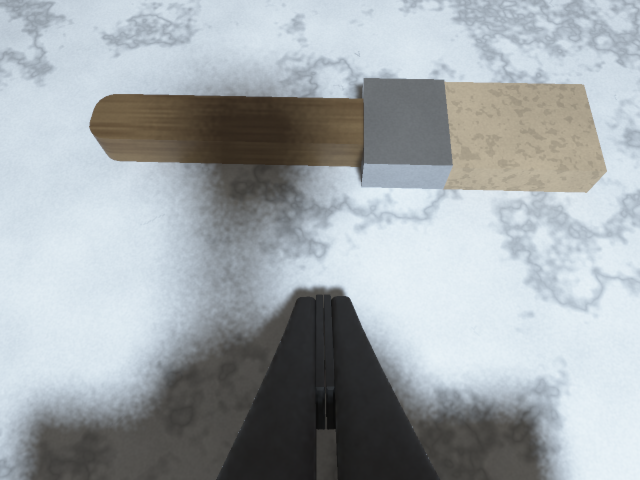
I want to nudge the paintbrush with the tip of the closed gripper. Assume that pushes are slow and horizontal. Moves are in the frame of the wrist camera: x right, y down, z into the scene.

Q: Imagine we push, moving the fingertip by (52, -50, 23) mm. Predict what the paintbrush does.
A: It slides, and turns counterclockwise by about 10° (seen from above).
